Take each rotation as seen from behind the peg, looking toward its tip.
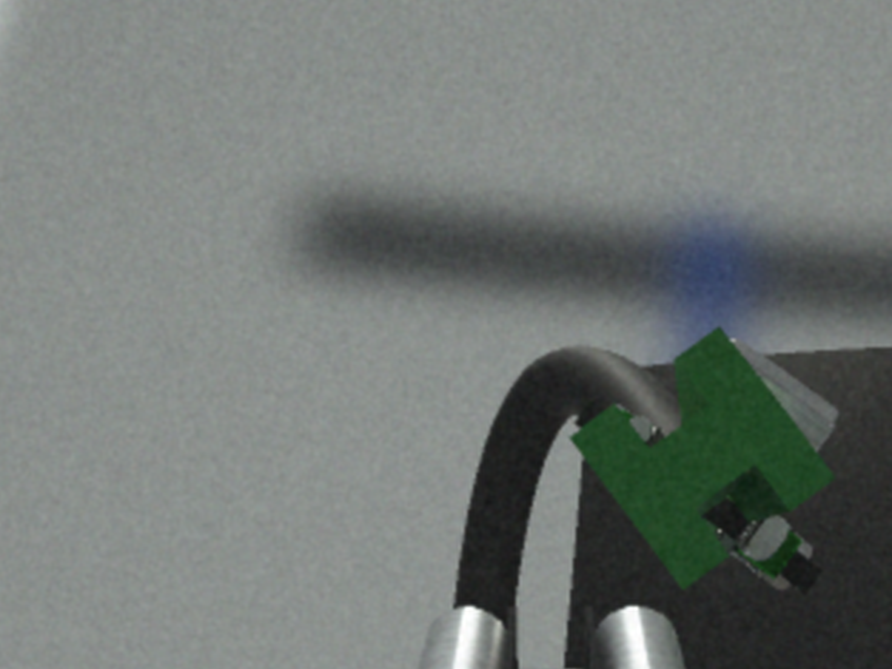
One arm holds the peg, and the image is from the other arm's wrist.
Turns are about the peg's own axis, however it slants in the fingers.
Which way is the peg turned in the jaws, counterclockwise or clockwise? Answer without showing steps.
counterclockwise

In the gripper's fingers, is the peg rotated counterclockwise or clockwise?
counterclockwise
